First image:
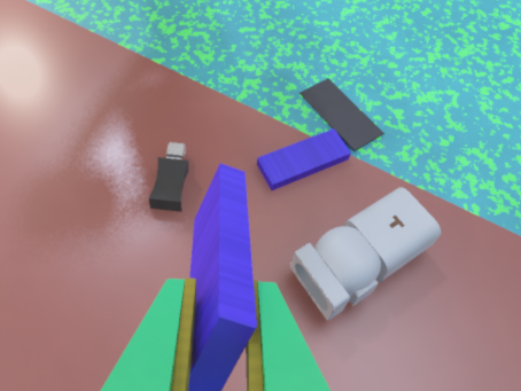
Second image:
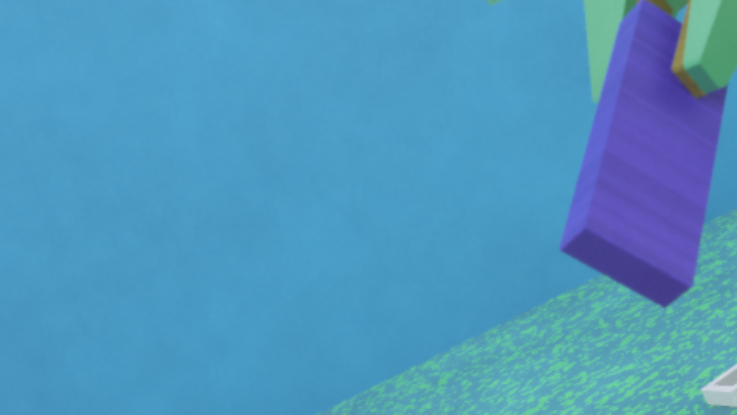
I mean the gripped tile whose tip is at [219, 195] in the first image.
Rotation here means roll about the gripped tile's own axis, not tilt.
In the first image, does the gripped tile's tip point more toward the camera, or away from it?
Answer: Away

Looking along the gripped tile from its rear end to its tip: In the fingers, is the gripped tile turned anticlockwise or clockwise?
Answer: Clockwise

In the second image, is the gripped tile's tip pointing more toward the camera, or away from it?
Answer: Toward

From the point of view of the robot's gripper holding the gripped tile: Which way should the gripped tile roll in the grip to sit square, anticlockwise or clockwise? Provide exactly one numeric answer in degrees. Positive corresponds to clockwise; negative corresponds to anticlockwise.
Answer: -20
